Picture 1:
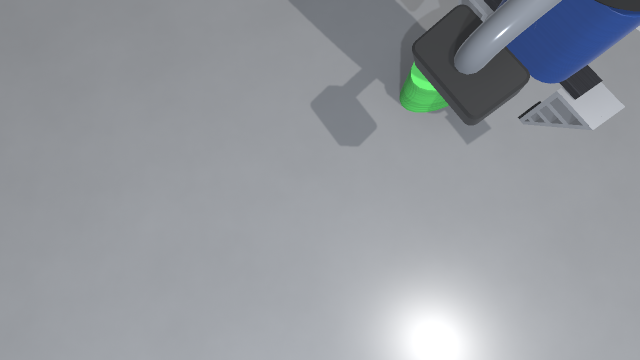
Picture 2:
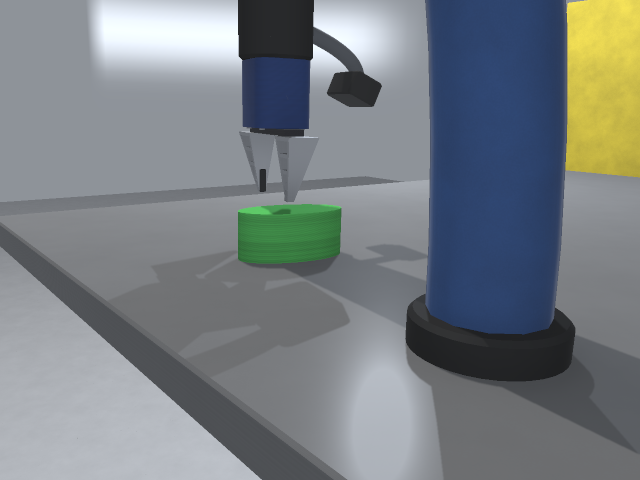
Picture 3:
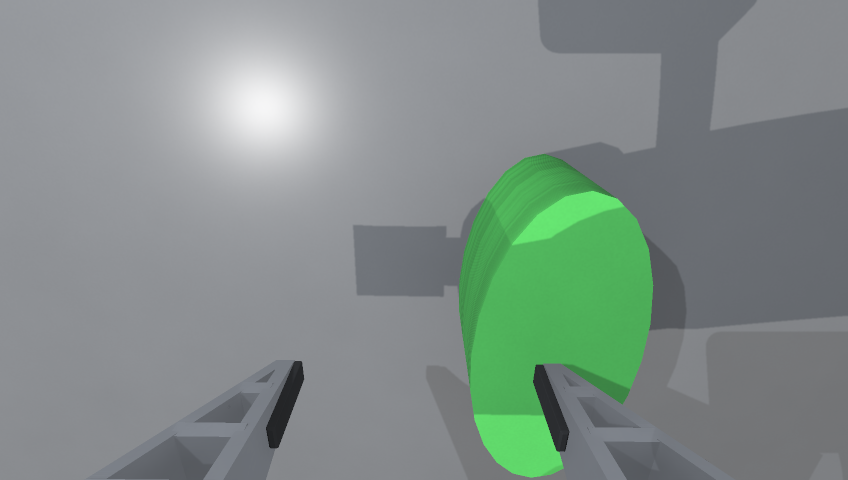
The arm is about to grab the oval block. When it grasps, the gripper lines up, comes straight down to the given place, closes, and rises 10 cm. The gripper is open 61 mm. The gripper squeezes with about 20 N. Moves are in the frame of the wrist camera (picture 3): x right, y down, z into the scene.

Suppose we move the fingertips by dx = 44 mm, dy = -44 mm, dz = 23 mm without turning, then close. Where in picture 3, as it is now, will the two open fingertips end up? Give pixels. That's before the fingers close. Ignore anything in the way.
(461, 208) and (651, 211)

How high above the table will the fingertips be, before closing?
10 mm

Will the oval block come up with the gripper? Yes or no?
Yes

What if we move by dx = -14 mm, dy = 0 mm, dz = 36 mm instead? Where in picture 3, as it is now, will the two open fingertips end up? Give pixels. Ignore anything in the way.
(293, 337) and (467, 340)

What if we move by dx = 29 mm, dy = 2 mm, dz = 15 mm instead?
(413, 360) and (615, 363)

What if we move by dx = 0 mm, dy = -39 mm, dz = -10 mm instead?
(292, 220) and (544, 224)

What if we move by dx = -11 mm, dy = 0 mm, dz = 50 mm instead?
(314, 328) and (472, 331)

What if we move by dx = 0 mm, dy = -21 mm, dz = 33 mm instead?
(331, 277) and (508, 279)

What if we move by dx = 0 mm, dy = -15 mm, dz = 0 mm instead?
(303, 313) and (533, 317)
